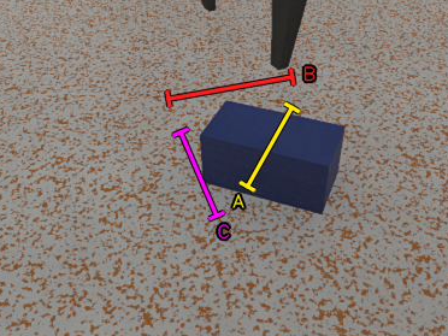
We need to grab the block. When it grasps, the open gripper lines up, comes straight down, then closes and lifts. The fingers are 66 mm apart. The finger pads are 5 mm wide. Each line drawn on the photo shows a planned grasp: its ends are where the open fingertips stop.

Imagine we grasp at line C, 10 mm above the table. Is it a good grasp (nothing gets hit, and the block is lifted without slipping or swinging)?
No
